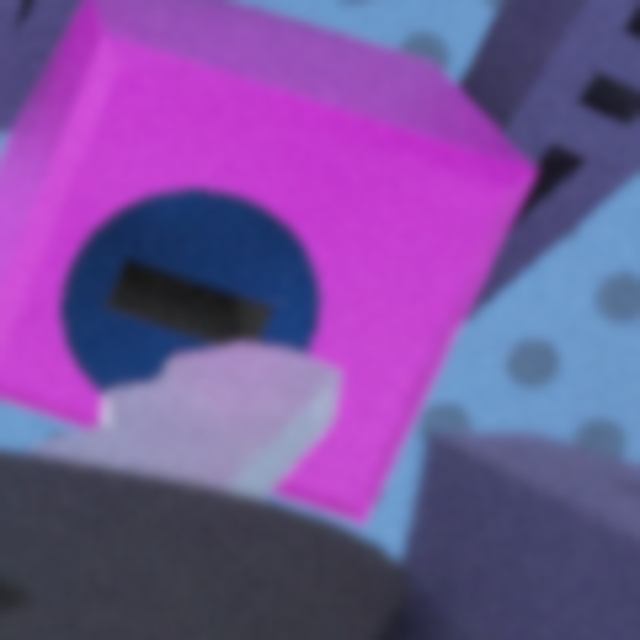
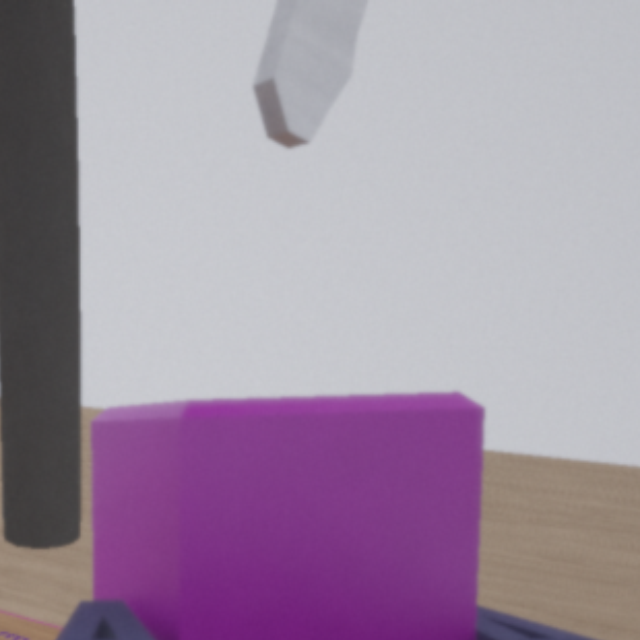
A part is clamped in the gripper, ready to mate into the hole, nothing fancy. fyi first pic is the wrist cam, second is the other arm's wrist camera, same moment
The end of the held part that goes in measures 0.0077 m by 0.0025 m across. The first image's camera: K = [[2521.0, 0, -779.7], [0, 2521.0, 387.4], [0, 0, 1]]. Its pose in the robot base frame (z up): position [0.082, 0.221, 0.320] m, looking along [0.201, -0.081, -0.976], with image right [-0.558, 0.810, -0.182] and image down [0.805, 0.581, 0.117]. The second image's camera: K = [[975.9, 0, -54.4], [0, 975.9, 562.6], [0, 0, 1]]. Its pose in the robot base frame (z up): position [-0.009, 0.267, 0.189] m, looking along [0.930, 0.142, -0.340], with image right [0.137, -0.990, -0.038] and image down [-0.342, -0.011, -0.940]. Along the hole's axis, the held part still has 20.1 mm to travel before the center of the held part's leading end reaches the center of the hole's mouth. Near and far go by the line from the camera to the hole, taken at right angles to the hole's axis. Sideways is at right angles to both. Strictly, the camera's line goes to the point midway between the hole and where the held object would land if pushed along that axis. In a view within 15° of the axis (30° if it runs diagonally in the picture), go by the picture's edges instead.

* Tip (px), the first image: [263, 371]
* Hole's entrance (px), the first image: [188, 307]
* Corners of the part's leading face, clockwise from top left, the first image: [241, 342], [292, 350], [284, 400], [234, 391]
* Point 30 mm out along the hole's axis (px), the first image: [239, 486]
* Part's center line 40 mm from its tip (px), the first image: [31, 576]
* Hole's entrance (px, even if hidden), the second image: [278, 400]
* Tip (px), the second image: [288, 140]
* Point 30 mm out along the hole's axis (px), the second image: [283, 21]
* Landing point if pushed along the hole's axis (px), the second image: [285, 399]
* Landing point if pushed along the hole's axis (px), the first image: [225, 265]
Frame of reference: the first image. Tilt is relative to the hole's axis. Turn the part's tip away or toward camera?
toward
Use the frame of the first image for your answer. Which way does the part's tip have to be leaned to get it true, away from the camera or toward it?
Toward
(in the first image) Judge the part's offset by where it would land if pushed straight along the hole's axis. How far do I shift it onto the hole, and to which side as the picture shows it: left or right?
2.5 mm to the left
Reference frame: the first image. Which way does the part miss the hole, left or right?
right
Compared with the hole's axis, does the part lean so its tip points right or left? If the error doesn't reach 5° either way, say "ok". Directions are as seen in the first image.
Right
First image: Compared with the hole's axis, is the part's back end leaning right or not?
No
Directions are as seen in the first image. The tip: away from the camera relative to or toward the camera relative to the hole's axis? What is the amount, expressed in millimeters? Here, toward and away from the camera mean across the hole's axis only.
Toward, 1.7 mm
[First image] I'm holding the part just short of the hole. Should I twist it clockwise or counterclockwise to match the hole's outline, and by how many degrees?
Clockwise, 15 degrees.
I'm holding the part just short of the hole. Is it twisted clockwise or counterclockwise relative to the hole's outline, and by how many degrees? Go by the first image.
Counterclockwise, 15 degrees.
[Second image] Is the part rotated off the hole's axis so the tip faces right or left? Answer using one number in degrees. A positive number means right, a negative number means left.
-15
